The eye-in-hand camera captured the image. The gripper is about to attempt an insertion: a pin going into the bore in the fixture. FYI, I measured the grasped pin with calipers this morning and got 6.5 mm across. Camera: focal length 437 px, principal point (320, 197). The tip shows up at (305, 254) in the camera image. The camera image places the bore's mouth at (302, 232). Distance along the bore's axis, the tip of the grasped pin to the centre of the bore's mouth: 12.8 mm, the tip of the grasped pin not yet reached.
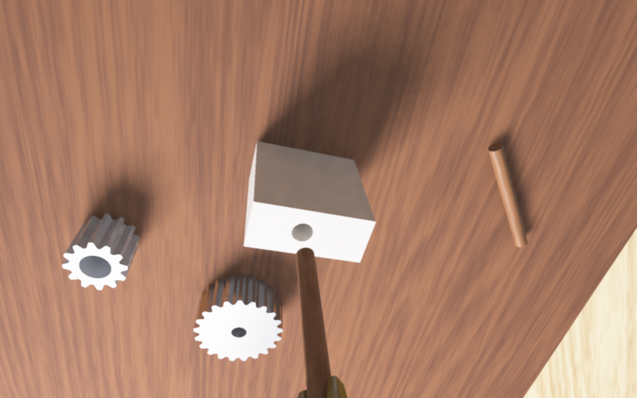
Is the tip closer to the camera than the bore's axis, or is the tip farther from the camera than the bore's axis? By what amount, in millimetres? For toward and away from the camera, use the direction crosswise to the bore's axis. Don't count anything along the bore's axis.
0 mm

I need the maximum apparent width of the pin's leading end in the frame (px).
19 px

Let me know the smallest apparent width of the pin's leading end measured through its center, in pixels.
14 px

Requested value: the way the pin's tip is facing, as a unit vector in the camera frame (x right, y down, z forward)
[-0.10, -0.53, 0.84]

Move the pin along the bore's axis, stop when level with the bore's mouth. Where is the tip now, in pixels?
(302, 232)

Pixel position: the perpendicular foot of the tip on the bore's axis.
(305, 254)

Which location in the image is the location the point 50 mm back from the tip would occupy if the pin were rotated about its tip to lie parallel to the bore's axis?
(318, 383)

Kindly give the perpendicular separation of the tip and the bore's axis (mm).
0 mm
